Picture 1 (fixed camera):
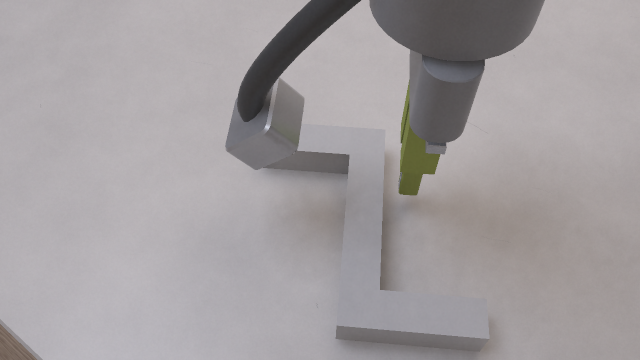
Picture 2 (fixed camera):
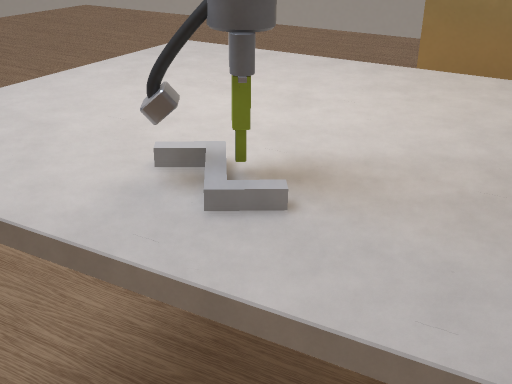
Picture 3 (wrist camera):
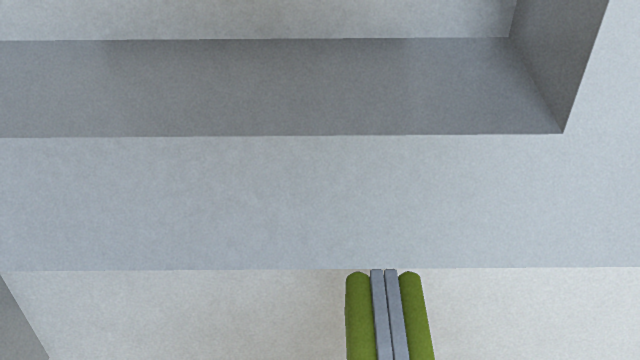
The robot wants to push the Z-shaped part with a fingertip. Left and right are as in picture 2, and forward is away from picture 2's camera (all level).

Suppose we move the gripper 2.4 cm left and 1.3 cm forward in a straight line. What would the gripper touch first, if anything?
The Z-shaped part
